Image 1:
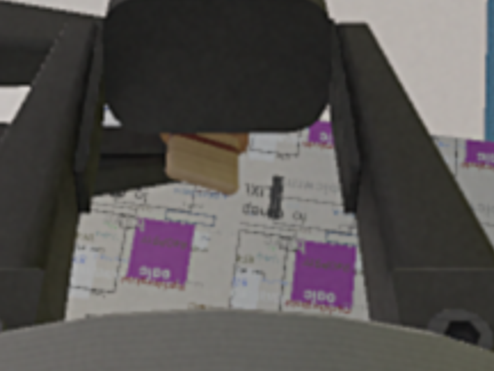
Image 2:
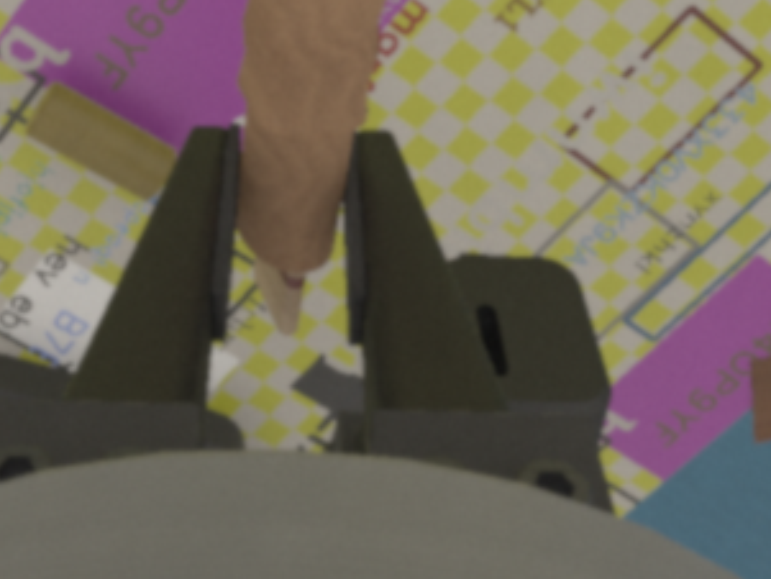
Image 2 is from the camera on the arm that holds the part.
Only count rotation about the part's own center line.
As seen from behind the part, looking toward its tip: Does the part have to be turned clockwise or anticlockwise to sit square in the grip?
Clockwise
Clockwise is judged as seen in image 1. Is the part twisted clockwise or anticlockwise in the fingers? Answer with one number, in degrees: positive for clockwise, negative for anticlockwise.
+20.8
